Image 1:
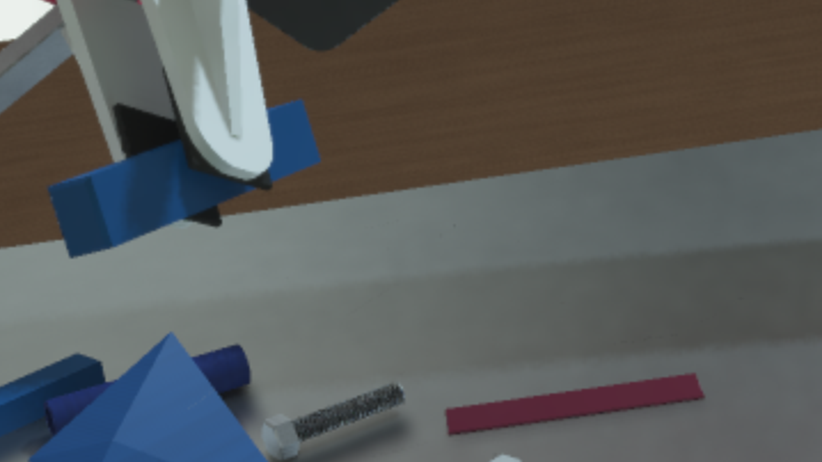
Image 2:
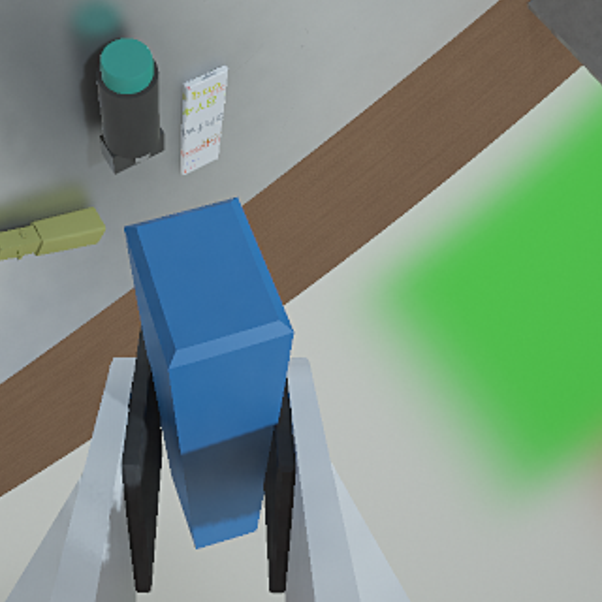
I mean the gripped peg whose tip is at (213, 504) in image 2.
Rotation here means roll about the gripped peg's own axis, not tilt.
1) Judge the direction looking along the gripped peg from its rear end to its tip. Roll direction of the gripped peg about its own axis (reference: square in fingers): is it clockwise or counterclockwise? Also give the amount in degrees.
counterclockwise, 18°
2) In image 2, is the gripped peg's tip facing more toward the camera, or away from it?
away
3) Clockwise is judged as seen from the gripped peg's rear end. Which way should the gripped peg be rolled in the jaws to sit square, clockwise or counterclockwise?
clockwise
